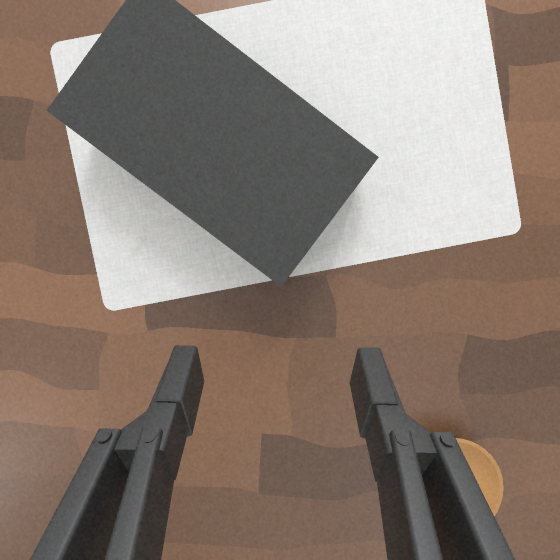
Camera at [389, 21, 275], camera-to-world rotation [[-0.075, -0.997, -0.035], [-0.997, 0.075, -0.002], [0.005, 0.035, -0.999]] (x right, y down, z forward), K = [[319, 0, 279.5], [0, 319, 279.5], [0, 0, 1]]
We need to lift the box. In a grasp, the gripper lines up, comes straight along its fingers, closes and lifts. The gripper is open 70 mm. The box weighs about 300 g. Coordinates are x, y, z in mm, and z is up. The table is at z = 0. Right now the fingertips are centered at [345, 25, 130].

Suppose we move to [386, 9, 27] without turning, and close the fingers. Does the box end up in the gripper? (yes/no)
no
